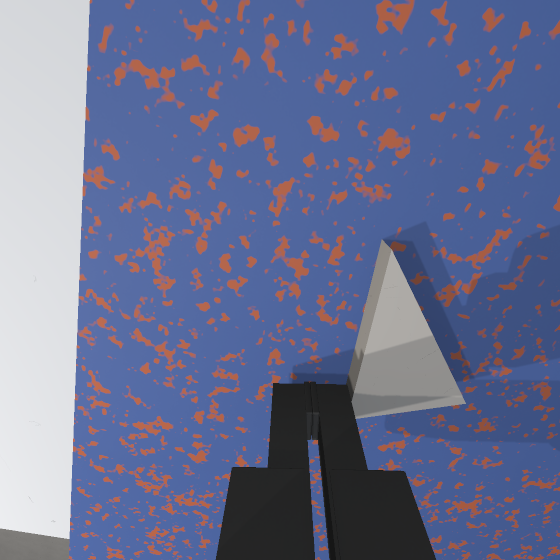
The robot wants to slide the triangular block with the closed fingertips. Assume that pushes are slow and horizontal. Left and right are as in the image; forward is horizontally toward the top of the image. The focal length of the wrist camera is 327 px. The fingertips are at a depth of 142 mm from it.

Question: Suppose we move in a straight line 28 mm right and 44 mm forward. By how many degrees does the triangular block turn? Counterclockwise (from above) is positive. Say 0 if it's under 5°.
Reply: -8

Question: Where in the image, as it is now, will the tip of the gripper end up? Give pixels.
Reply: (386, 304)

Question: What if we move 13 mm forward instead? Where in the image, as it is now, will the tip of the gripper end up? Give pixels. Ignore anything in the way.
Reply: (310, 369)

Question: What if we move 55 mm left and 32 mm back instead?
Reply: (192, 444)

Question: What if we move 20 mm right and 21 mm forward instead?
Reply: (361, 353)

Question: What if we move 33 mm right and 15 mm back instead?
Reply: (381, 422)
